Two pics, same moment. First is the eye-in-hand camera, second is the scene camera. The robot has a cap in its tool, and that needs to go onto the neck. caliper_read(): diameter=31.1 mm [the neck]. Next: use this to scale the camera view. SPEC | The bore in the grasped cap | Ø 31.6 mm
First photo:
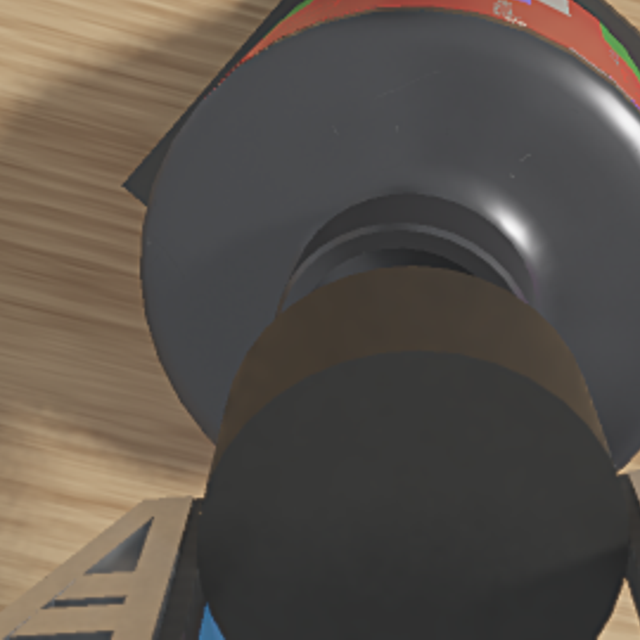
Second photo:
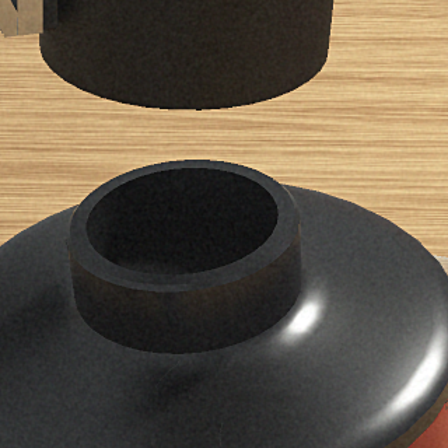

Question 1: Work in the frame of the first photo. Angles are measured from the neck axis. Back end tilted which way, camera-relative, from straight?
Toward the camera.

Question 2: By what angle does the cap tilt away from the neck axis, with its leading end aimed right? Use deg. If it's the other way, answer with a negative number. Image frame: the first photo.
-7

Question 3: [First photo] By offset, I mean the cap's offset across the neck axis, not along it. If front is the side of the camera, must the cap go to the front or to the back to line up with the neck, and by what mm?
To the back, 3.2 mm.

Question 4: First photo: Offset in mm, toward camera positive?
3.2 mm
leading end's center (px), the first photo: (408, 437)
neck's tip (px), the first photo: (403, 350)
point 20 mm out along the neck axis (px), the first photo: (383, 443)
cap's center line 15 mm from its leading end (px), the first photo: (413, 530)
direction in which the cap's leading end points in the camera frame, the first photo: [-0.03, -0.23, 0.97]
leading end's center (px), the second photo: (183, 46)
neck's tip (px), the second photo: (181, 218)
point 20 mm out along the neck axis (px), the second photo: (169, 84)
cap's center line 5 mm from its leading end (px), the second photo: (184, 8)
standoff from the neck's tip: 23.3 mm
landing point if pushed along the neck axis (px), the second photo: (195, 203)
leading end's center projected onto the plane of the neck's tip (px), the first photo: (428, 330)

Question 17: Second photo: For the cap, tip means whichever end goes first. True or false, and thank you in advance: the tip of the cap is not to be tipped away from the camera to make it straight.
False

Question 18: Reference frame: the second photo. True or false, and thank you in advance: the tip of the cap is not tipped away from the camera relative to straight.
True
